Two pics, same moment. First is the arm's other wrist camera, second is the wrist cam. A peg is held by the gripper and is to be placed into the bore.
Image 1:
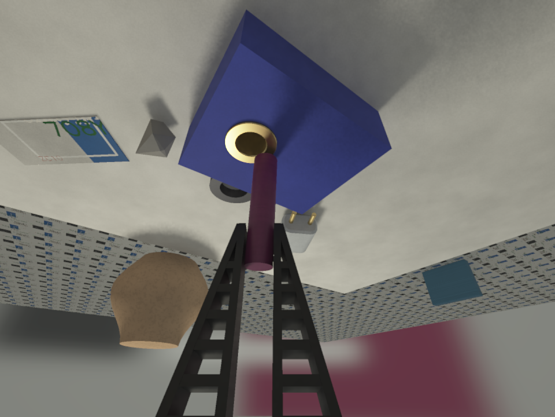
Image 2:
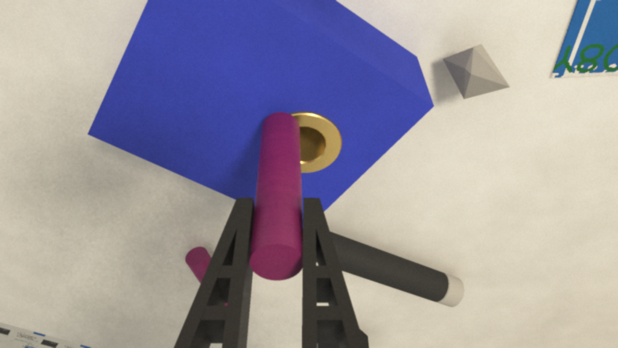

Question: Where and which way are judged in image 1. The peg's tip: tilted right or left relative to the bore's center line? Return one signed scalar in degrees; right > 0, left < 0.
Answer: 1
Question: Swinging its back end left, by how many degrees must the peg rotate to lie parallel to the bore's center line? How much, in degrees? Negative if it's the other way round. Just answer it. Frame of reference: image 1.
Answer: -1
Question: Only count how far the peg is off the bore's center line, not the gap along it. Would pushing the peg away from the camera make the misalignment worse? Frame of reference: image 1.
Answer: Yes
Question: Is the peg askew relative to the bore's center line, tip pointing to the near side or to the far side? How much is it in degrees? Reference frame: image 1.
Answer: near side, 6°
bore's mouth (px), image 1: (251, 144)
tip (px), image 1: (265, 160)
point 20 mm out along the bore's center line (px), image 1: (248, 171)
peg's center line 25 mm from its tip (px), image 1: (263, 197)
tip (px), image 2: (280, 128)
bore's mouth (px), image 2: (303, 145)
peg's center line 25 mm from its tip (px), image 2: (279, 171)
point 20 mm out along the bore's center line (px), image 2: (302, 183)
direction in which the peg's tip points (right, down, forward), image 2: [-0.03, -0.61, 0.79]
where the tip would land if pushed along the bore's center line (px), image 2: (281, 124)
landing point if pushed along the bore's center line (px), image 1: (265, 157)
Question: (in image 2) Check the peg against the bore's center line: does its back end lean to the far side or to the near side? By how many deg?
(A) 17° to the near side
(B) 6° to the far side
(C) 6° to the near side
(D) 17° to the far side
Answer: C
